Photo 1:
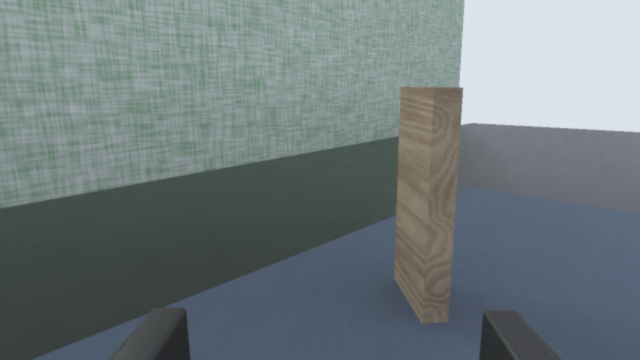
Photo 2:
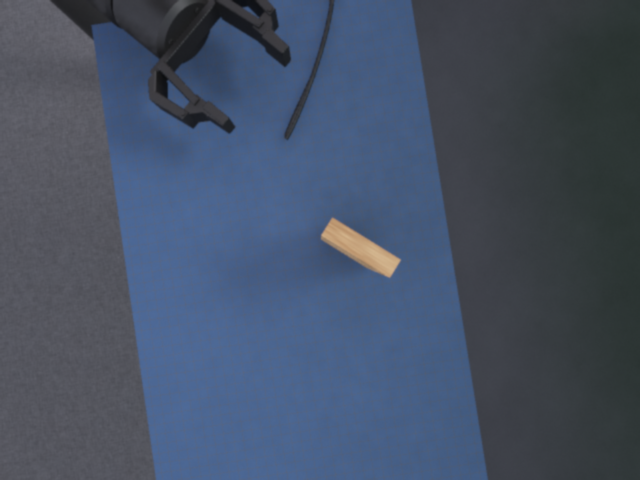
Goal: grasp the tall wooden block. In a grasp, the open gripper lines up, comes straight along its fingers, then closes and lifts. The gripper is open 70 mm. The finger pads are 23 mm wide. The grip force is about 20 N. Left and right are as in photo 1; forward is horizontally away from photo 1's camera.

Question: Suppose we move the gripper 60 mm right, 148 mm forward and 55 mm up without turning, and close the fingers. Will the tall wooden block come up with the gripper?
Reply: Yes

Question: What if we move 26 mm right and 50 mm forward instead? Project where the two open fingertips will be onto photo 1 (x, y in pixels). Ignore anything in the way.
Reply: (302, 268) and (498, 269)

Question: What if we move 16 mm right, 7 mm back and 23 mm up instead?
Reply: (246, 283) and (573, 285)
